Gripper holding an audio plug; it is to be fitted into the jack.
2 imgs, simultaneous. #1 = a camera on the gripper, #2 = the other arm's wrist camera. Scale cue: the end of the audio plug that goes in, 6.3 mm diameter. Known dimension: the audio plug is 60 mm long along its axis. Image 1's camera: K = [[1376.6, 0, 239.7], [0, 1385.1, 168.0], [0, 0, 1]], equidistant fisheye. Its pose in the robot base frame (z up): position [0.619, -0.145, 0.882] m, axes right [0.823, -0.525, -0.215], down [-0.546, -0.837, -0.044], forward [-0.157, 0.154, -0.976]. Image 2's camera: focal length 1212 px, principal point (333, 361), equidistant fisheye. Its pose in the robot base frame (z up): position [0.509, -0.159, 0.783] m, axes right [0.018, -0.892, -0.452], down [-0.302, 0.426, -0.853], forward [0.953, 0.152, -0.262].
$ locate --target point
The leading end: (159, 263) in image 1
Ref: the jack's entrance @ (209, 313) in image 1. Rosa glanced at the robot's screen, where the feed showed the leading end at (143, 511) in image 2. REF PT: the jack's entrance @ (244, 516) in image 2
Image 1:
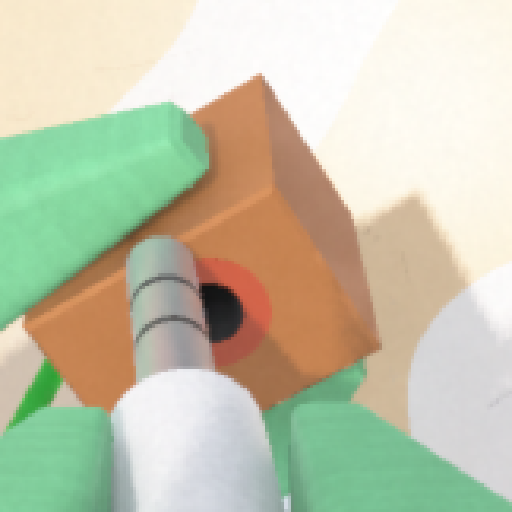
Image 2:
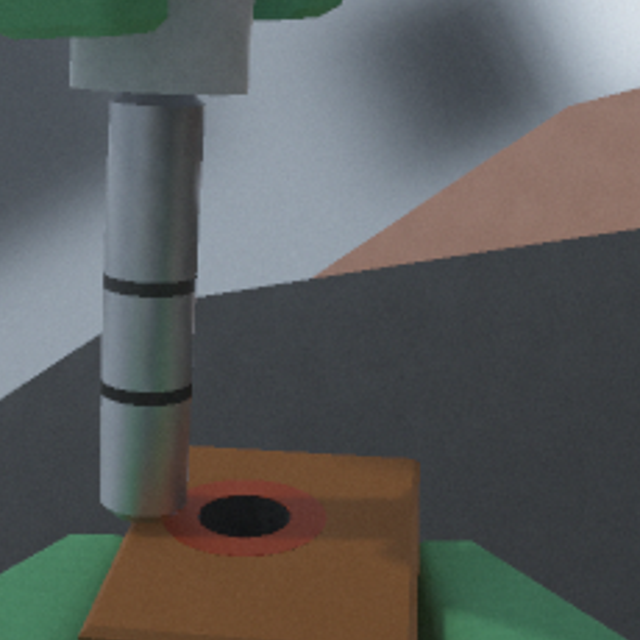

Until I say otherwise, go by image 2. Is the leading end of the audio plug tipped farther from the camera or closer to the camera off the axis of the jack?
closer
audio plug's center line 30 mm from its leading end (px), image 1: (185, 438)
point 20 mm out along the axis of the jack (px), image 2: (245, 247)
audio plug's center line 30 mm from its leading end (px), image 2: (158, 88)
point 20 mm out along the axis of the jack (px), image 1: (209, 430)
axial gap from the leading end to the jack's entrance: 0 mm
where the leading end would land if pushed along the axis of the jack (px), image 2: (143, 515)
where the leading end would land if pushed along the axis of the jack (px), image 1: (159, 261)
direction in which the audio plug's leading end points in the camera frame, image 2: [-0.07, 0.96, 0.27]
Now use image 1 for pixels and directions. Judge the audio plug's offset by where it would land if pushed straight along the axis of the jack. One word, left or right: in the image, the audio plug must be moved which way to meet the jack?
right
